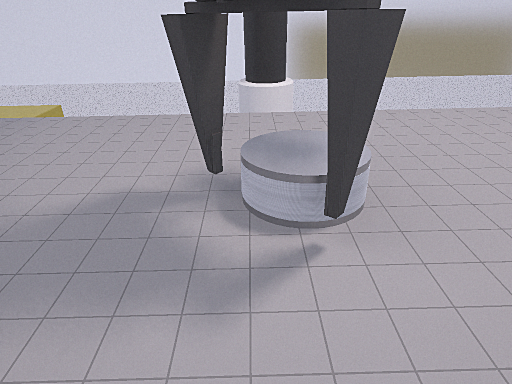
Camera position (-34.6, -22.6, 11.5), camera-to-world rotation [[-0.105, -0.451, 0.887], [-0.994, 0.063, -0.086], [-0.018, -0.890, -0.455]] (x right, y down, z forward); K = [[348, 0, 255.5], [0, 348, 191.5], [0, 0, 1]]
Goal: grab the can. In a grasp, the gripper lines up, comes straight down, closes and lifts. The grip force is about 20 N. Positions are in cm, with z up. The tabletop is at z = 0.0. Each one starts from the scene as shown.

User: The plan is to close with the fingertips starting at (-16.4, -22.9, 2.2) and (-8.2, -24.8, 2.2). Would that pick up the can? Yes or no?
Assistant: No

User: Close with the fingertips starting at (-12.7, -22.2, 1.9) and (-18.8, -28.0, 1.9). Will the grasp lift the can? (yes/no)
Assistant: no
